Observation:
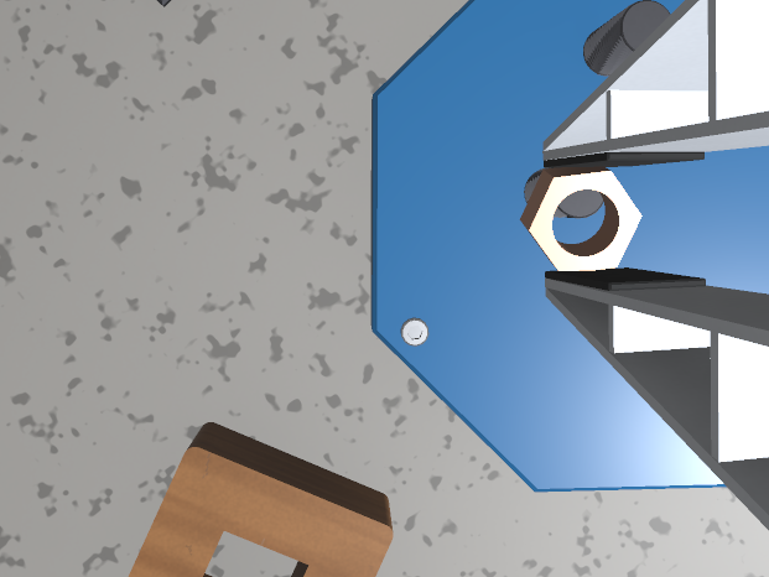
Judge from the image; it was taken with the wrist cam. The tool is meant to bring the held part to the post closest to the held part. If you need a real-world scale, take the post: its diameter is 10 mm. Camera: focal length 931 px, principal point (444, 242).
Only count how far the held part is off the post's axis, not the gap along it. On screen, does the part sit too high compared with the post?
No
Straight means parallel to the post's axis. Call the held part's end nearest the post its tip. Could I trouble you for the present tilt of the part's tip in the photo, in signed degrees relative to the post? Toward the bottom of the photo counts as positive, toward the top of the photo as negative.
-11.2°
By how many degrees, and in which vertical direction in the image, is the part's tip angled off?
11.2° up
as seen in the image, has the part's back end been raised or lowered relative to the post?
it's been lowered.
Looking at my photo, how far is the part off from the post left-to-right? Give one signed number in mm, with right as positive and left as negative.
-2 mm
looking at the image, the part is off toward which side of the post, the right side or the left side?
the left side
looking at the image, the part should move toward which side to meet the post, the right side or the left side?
the right side
